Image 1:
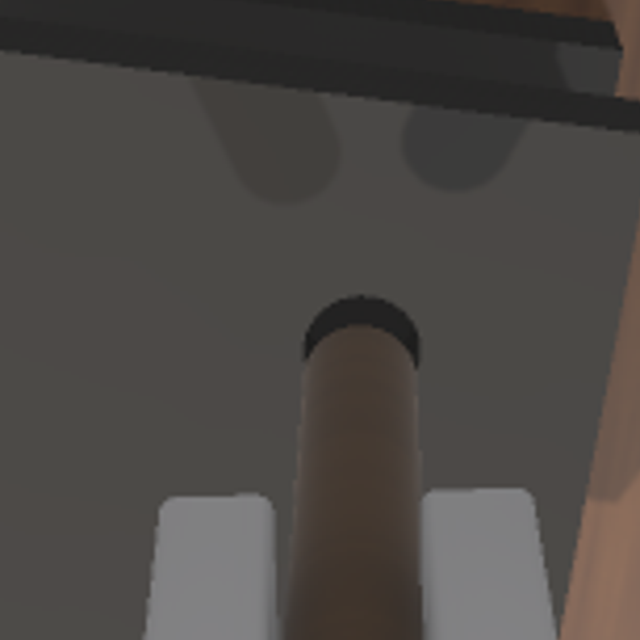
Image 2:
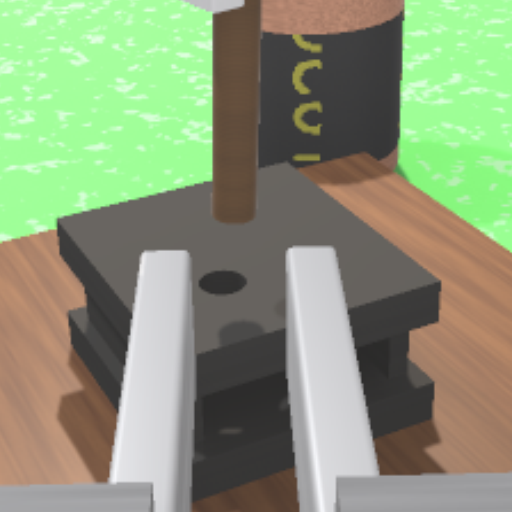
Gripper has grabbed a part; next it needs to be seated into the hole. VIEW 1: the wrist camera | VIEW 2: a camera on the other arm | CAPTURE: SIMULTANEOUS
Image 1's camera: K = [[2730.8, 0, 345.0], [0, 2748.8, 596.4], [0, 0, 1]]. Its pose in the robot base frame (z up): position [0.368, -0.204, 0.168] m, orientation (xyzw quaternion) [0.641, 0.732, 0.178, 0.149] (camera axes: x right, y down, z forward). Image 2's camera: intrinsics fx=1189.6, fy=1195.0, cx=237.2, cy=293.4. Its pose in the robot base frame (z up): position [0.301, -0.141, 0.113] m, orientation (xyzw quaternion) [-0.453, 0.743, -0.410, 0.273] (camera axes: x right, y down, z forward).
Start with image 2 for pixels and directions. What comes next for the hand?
Tilt the part's tail end 3° left, pivoting on its leading end. Shift the part 2 mm left and 2 mm farther from the camera. Then push it straight in.
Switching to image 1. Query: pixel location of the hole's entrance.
[362, 351]
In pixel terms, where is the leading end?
[360, 380]
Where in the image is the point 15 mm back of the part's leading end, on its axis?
[357, 496]
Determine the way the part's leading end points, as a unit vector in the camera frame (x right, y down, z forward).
[0.01, -0.40, 0.92]
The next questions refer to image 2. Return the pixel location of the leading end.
[234, 213]
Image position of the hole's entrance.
[222, 282]
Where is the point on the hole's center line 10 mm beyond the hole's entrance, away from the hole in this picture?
[219, 211]
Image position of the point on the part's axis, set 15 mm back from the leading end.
[235, 97]
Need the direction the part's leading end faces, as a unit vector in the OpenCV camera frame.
[-0.02, 0.84, 0.54]
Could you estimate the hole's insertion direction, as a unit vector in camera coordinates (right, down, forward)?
[0.03, 0.86, 0.51]
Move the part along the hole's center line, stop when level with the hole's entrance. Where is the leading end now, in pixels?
[237, 291]
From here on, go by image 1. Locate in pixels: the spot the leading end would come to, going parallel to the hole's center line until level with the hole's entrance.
[356, 298]
